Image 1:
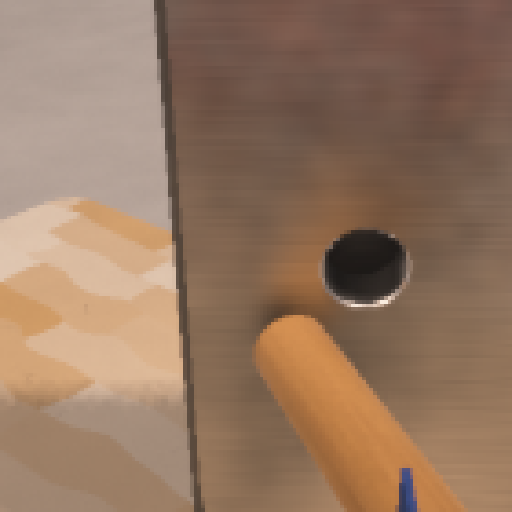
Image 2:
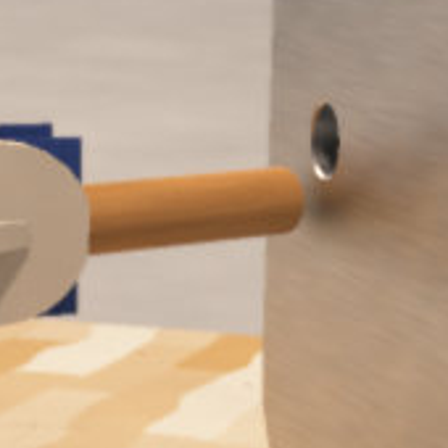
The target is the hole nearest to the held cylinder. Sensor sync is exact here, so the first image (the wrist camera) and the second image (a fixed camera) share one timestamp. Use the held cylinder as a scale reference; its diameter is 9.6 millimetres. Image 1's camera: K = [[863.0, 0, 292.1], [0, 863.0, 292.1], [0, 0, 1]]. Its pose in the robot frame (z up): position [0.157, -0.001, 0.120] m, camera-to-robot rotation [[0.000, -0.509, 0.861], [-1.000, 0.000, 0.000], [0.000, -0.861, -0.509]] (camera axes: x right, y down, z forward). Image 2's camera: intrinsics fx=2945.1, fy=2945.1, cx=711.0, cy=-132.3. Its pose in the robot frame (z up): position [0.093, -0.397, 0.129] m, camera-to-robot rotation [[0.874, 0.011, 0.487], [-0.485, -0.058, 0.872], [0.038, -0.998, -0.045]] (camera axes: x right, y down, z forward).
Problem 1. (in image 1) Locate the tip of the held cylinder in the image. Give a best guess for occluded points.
[288, 346]

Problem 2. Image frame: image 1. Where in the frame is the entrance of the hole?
[365, 269]

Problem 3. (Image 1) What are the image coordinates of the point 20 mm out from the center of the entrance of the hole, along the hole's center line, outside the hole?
[379, 365]

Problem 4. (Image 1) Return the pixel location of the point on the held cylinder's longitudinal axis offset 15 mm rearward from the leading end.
[336, 414]

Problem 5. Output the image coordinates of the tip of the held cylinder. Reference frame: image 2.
[285, 200]

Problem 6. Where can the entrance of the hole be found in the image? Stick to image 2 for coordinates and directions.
[324, 140]

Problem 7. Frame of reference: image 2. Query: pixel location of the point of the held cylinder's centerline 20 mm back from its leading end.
[176, 211]

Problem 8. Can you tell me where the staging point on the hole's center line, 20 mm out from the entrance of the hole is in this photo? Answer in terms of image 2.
[188, 145]

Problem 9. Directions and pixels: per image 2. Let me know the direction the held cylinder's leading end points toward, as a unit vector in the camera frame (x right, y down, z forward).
[0.64, 0.01, 0.77]

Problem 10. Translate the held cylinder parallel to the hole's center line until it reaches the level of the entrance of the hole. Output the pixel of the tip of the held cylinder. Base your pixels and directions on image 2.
[298, 199]

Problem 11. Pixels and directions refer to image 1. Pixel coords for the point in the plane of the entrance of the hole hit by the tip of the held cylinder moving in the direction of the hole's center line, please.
[288, 337]

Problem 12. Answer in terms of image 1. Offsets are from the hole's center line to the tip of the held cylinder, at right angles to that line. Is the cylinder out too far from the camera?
Yes

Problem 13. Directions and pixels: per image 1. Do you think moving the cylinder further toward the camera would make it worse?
No

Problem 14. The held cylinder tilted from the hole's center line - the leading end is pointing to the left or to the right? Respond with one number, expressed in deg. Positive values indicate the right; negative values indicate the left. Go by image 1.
-21

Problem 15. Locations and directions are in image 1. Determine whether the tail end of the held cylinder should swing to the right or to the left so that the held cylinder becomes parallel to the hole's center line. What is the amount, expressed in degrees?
21 degrees left
